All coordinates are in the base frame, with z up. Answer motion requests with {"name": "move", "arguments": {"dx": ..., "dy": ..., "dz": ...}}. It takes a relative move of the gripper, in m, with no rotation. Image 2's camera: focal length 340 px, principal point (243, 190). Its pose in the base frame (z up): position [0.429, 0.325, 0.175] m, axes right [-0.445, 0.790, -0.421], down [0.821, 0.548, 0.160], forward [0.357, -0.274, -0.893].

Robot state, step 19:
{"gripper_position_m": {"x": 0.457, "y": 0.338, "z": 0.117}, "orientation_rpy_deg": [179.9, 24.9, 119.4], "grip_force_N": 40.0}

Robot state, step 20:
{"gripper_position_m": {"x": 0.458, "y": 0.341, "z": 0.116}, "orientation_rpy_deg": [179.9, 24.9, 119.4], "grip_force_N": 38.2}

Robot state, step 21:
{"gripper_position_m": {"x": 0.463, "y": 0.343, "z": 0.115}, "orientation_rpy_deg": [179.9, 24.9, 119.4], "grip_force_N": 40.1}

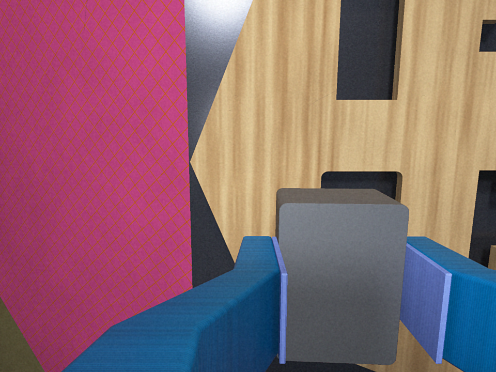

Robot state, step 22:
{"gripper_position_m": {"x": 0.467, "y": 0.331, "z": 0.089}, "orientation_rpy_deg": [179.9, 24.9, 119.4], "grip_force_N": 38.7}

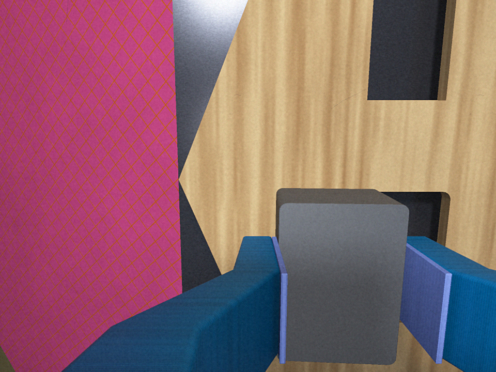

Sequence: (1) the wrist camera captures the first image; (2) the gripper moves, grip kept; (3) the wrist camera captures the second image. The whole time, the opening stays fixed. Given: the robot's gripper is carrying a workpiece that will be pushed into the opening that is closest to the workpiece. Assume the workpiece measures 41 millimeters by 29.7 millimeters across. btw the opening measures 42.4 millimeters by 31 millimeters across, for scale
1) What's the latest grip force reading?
38.7 N
